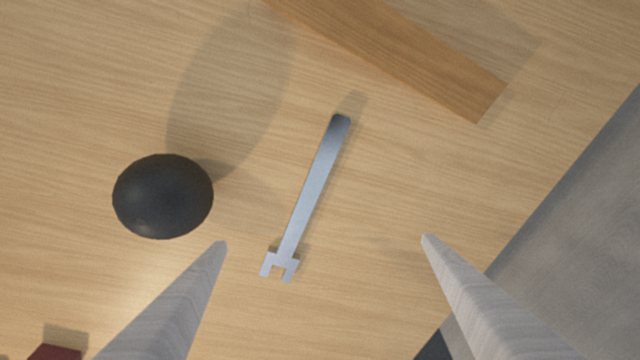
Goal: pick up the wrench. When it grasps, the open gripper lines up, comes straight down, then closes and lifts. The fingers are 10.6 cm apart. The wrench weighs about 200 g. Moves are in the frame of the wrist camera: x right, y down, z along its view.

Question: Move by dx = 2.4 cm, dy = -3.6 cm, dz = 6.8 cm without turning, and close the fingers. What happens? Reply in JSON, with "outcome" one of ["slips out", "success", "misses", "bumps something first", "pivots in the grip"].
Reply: {"outcome": "slips out"}

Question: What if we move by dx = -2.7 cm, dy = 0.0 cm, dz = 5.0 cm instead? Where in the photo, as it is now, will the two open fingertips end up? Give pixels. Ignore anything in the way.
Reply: (216, 227) and (358, 222)

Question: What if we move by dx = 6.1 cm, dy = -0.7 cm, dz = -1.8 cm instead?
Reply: (342, 240) and (567, 232)

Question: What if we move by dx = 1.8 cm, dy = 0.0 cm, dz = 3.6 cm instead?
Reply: (272, 231) and (425, 225)

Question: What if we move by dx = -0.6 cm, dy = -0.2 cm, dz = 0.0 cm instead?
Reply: (215, 242) and (409, 235)
